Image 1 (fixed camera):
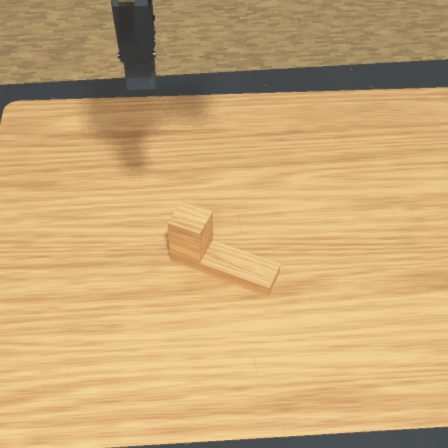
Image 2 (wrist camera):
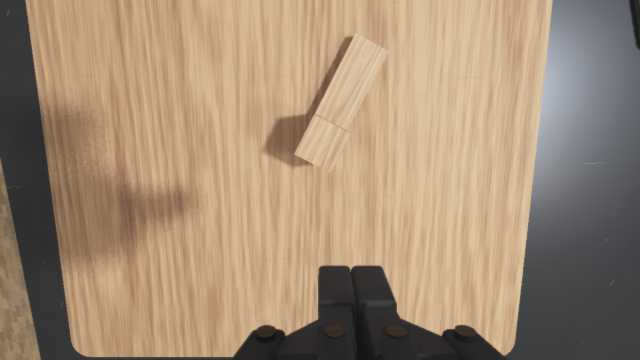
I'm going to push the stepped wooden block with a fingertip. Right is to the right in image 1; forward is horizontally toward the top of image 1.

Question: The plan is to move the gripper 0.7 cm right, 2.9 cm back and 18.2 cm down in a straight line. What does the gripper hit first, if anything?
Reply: Nothing
